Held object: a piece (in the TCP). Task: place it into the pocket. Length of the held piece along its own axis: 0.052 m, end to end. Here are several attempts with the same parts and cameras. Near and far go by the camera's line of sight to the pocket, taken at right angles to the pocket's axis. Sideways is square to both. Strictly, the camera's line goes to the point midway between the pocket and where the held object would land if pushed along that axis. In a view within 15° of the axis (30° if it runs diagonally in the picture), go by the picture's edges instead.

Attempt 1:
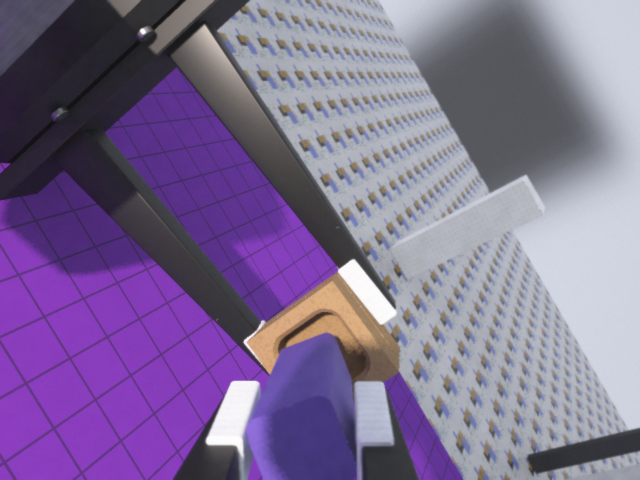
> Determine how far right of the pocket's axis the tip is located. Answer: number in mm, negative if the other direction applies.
0
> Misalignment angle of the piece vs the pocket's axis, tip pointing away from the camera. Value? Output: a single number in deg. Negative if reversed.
+6
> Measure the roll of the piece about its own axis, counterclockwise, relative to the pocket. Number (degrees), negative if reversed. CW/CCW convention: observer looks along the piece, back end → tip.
-15
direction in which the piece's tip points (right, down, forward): [0.04, -0.04, 1.00]

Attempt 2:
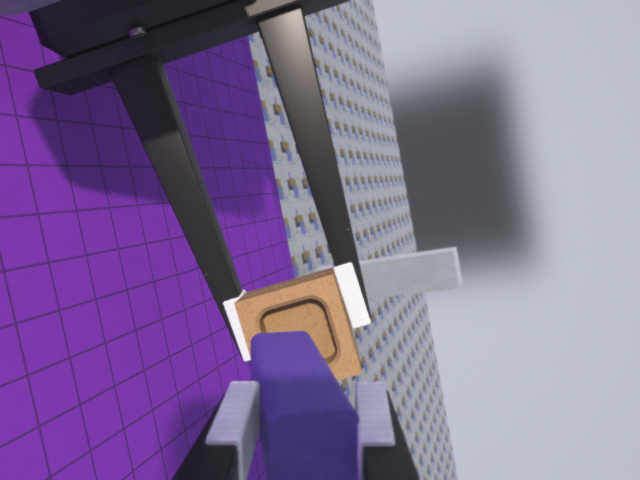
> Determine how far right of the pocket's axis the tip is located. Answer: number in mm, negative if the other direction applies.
-4
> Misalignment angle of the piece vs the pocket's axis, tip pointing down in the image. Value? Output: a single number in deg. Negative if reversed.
-4
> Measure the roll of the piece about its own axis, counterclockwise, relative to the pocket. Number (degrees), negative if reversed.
-16
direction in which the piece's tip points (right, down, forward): [-0.19, -0.10, 0.98]

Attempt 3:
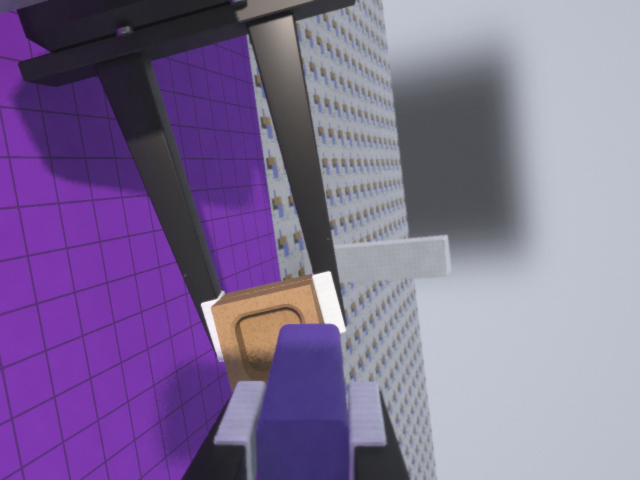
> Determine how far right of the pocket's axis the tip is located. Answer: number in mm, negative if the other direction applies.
+11
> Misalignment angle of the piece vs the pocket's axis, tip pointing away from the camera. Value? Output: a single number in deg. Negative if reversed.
-5
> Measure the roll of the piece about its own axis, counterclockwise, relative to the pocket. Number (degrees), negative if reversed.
-13
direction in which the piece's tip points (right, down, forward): [0.00, -0.18, 0.98]

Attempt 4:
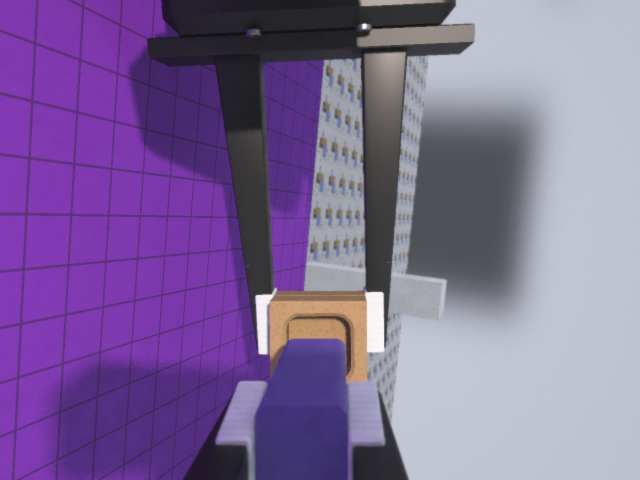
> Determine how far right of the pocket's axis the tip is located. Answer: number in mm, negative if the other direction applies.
0
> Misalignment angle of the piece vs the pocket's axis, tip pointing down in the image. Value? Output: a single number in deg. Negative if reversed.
0
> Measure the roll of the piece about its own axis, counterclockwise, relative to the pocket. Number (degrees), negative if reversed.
0
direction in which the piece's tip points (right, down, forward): [0.04, -0.04, 1.00]

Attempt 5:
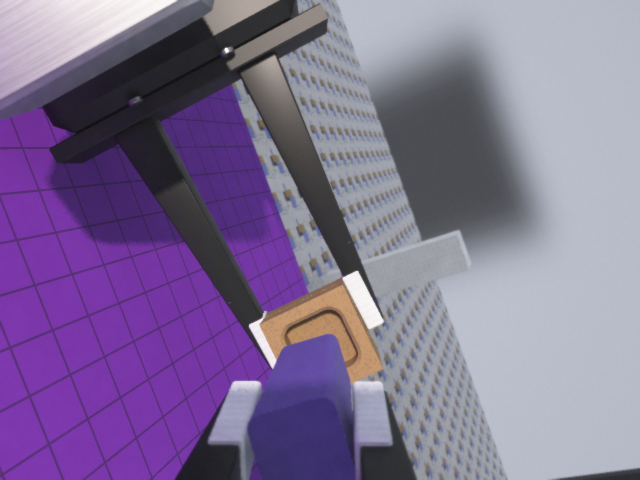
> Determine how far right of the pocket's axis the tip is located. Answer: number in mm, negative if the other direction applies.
-1
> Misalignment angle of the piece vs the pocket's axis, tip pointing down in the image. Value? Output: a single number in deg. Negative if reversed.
0
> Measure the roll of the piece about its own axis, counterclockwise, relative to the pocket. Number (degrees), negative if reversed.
-9
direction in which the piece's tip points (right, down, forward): [0.04, -0.04, 1.00]

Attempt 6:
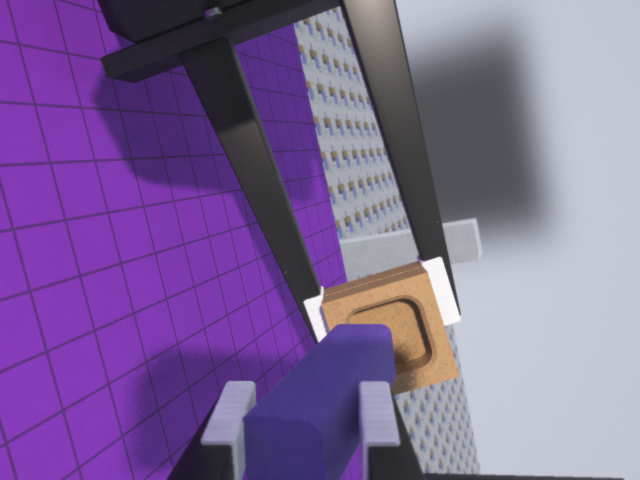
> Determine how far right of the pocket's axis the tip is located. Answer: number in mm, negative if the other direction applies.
-8
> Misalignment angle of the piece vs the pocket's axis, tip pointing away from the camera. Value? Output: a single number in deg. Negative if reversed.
-3
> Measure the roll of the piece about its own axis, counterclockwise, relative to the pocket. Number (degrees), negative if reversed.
-11
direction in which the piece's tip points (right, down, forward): [0.36, -0.18, 0.91]

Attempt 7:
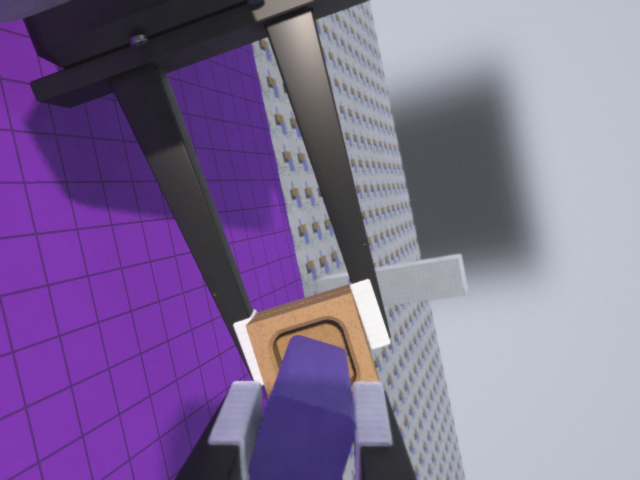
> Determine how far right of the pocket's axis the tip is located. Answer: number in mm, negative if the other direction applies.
0
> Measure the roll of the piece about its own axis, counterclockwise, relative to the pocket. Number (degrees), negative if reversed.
-34
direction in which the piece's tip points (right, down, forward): [0.02, -0.03, 1.00]

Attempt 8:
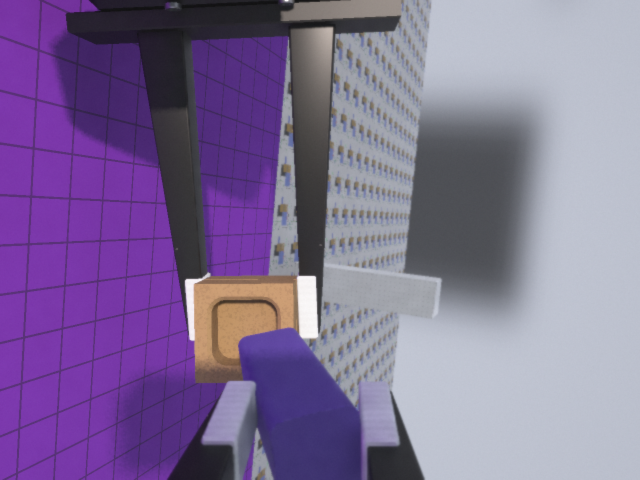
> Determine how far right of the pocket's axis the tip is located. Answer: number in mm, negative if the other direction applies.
+11
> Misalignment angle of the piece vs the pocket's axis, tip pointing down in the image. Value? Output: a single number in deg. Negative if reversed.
-4
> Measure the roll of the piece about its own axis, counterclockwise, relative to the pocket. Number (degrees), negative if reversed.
+7
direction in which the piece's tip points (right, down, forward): [-0.26, -0.11, 0.96]
